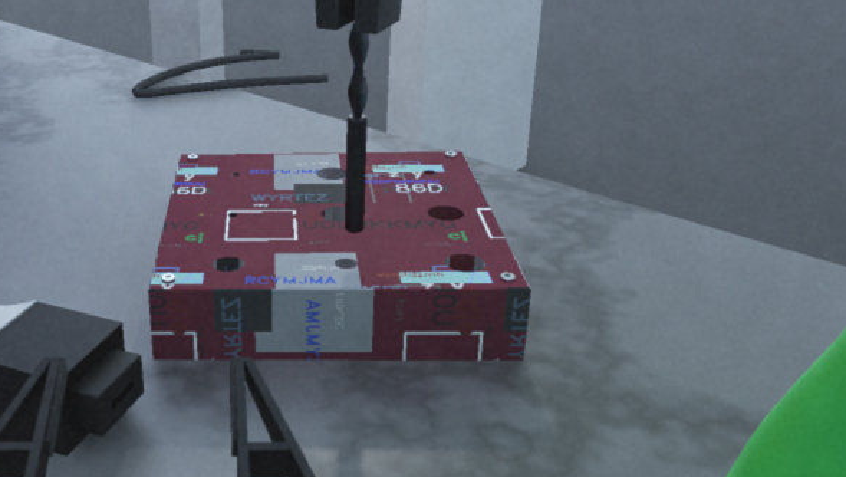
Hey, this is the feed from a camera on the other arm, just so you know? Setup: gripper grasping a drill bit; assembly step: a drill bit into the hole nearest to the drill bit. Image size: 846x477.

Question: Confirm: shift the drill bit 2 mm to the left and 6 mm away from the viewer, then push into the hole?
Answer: Not yet. That move goes the wrong way. Shift the drill bit 2 mm to the left and 6 mm toward the viewer. Then guide it straight in.
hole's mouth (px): (345, 263)
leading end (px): (354, 229)
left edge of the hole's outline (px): (334, 263)
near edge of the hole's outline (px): (345, 268)
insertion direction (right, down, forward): [0.04, 0.92, 0.40]
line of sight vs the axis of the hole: 62 degrees
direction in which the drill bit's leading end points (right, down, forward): [0.04, 0.92, 0.40]
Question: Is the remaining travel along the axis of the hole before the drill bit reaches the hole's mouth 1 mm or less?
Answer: no
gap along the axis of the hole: 8 mm
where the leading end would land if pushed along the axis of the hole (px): (353, 254)
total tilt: 0 degrees
